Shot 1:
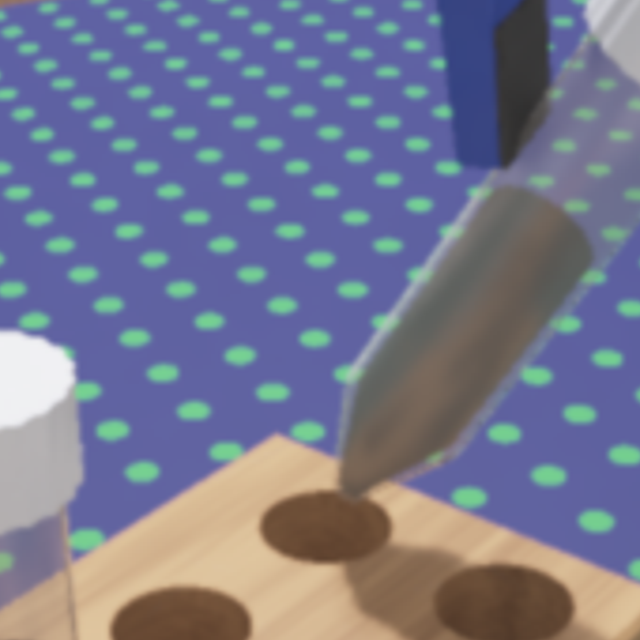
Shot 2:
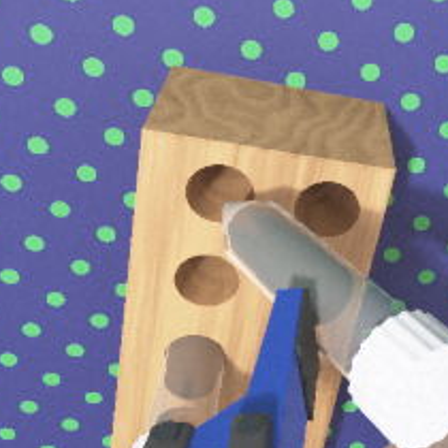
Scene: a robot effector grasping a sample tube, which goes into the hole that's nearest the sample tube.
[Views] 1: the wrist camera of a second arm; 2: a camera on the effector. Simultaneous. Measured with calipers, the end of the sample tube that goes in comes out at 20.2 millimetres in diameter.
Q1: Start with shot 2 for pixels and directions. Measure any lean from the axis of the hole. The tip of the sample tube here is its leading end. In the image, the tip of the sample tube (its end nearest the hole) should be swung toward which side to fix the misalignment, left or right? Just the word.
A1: right
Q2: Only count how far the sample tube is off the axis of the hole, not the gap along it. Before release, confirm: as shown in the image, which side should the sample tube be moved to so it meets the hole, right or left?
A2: Left
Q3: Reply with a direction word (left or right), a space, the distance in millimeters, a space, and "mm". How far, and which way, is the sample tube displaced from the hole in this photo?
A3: right 4.0 mm
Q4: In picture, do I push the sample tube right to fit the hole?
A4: No
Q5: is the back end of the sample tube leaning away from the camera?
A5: no
